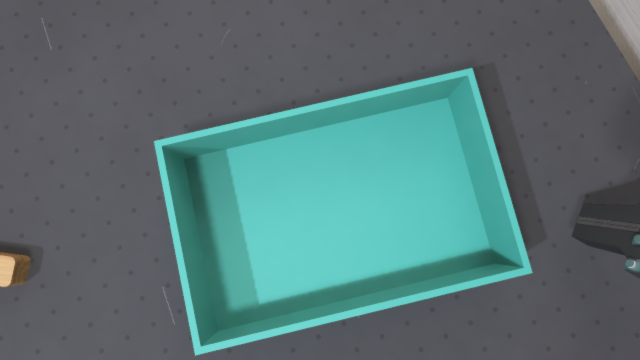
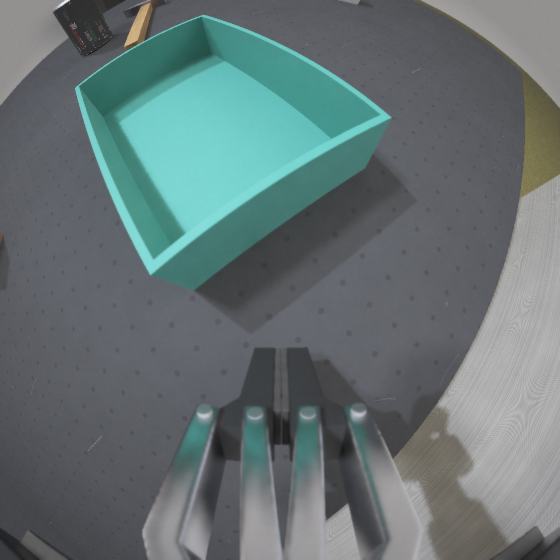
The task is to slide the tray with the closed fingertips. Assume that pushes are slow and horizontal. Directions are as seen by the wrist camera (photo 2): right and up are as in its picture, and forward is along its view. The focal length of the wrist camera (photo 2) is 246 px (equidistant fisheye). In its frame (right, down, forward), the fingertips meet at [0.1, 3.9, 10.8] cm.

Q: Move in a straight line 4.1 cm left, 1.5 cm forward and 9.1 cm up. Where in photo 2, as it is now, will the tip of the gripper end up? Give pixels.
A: [205, 183]

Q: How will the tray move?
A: It slides along with almost no turn.
